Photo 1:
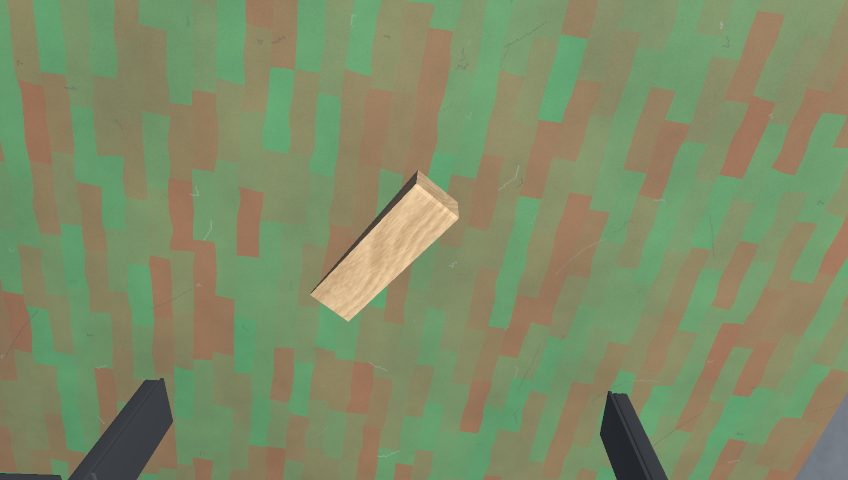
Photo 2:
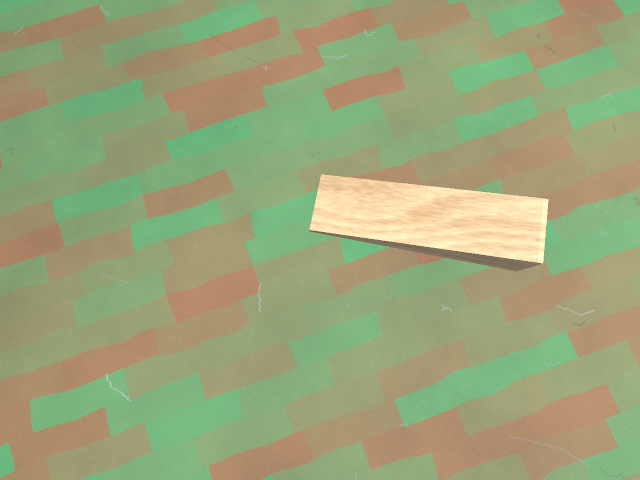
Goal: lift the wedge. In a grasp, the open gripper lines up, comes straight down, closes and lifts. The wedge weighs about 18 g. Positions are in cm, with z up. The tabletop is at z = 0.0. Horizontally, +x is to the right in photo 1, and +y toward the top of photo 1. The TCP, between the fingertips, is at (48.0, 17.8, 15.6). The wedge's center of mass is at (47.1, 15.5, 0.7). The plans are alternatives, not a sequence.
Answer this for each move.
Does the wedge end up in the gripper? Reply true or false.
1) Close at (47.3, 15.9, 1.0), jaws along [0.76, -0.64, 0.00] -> true
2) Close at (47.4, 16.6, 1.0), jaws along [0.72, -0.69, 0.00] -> true
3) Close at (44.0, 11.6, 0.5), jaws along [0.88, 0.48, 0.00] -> false
